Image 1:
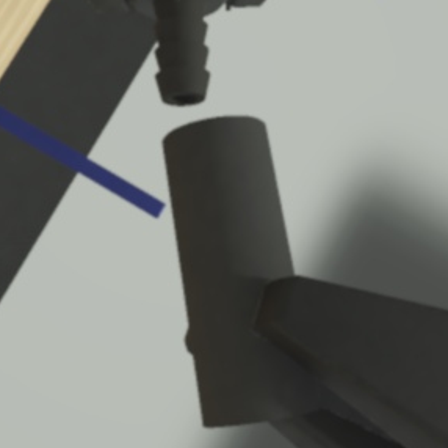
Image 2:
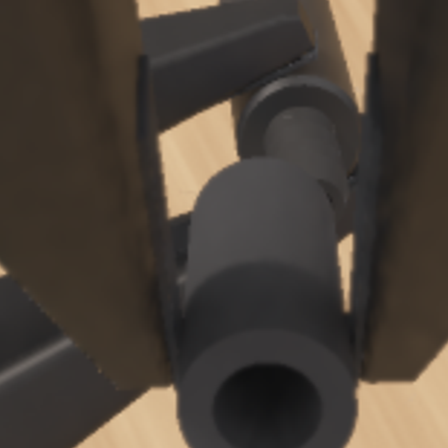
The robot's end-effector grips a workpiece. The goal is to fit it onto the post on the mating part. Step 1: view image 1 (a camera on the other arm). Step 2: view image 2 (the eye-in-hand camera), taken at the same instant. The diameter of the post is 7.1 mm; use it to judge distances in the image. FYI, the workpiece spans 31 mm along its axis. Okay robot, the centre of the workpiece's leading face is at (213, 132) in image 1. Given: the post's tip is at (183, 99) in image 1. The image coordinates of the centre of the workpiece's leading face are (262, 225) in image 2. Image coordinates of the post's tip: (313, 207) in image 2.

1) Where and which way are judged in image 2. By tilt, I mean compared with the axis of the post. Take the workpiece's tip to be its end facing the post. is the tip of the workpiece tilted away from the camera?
yes
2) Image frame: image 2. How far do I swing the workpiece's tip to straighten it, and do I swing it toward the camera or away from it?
5.9°, toward the camera
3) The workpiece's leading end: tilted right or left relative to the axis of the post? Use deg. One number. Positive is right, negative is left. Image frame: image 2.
+2.4
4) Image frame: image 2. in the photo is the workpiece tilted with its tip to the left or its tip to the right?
right
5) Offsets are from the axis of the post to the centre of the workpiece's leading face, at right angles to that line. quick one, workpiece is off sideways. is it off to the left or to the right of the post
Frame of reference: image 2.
to the left
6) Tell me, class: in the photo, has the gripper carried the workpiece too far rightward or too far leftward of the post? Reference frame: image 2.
It has carried it too far leftward.
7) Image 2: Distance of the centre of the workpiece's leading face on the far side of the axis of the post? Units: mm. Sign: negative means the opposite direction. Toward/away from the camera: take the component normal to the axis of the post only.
-2.1
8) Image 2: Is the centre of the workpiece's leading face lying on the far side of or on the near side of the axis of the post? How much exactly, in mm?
2.1 mm to the near side
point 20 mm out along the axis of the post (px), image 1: (190, 262)
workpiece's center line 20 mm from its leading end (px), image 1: (243, 307)
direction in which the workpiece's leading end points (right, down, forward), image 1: [-0.15, -0.93, 0.33]
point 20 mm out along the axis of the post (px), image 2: (337, 328)
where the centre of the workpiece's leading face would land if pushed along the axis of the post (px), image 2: (258, 195)
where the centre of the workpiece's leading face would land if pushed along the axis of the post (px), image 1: (211, 87)
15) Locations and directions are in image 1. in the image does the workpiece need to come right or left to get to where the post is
left
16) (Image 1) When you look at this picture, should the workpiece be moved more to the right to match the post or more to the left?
left
